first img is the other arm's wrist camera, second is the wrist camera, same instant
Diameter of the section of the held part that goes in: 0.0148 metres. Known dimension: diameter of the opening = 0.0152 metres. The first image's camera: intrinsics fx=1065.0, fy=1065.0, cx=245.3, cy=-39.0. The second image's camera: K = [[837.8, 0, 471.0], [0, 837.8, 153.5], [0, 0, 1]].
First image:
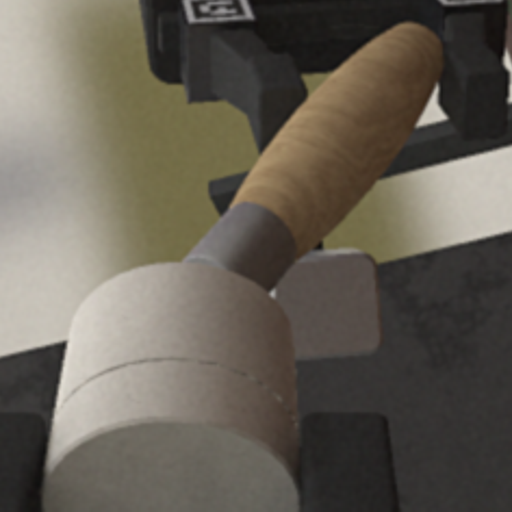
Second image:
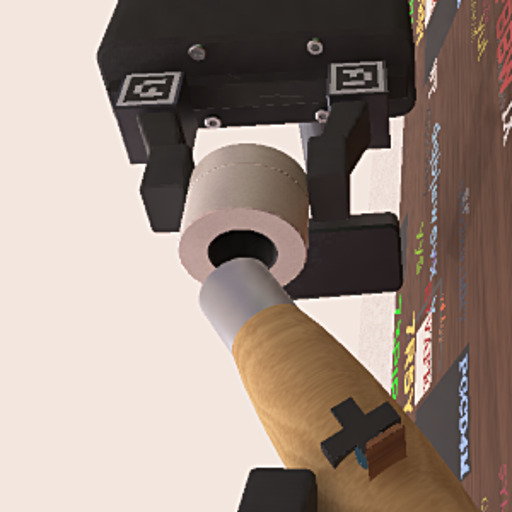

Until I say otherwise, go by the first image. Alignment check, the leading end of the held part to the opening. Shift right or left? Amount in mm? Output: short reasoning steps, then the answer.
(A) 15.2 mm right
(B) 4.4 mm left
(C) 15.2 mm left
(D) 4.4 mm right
Tip at (214, 292), opening at (182, 343)
Gap along the axis ≈ 28.0 mm
Pushed straight in, it lands at (209, 437)
Its miss has a component of 31.6 px right
Scale that way ≈ 7.14 px/mm
Offset = 31.6 / 7.14 = 4.4 mm
Answer: B

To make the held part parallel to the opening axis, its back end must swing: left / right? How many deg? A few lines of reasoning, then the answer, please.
Tip at (214, 292)
50 mm back along its center line: (346, 133)
If it were straight, that would be at (220, 112)
The difference has a component of 124.8 px right
At about 4.85 px/mm, that's 124.8 / 4.85 = 25.7 mm
Its back end leans asin(25.7 / 50) = 31° that way, so its tip points left
Answer: Left, 31 degrees

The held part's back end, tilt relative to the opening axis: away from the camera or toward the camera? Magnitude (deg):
Toward, 2 degrees

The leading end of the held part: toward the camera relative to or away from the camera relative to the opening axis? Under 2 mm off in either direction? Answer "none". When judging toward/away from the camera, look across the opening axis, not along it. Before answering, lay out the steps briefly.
Tip at (214, 292), opening at (182, 343)
Gap along the axis ≈ 28.0 mm
Pushed straight in, it lands at (209, 437)
Its miss has a component of 93.3 px away from the camera
Scale that way ≈ 4.89 px/mm
Offset = 93.3 / 4.89 = 19.1 mm
Answer: Away
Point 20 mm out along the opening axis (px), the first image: (189, 239)
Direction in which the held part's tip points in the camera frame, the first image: [-0.52, 0.41, -0.75]
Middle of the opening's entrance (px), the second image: (242, 253)
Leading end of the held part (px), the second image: (232, 286)
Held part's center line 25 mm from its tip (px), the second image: (293, 368)
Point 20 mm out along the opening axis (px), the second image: (235, 318)
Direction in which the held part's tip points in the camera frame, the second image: [-0.62, -0.51, 0.60]
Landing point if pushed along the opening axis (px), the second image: (244, 193)
